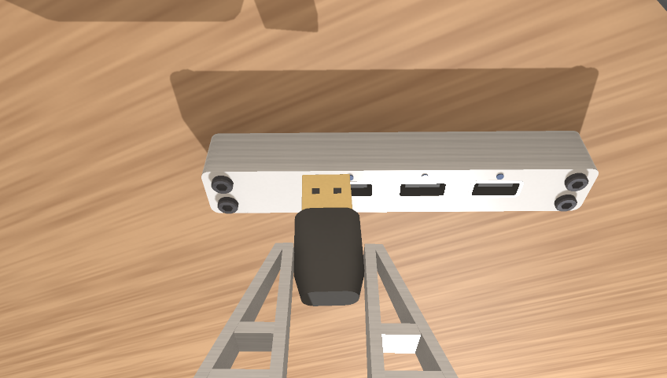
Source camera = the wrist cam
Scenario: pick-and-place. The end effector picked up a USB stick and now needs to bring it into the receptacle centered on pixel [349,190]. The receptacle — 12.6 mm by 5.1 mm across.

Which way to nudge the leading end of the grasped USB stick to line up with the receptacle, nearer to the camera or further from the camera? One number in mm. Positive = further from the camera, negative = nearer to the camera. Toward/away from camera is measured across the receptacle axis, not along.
11.3

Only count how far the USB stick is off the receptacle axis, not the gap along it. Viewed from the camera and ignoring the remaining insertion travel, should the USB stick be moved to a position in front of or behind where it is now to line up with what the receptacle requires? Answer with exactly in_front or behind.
behind

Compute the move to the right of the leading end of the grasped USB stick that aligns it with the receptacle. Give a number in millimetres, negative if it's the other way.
6.4

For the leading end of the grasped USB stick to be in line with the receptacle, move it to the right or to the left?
right

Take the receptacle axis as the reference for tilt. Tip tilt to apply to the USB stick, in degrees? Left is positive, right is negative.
-3°

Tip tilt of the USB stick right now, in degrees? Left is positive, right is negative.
+3°

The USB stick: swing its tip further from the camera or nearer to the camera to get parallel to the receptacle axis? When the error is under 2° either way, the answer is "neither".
neither

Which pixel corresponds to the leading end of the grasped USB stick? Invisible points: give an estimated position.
(325, 179)

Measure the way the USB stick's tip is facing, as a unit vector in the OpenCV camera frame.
[-0.04, -0.75, 0.66]

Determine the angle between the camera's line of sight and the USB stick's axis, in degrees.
48°

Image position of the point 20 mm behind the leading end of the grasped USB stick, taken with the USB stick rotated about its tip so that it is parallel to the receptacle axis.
(324, 244)

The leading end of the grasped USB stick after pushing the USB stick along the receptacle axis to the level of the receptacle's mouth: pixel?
(326, 161)

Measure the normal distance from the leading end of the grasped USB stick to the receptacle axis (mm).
13.0 mm
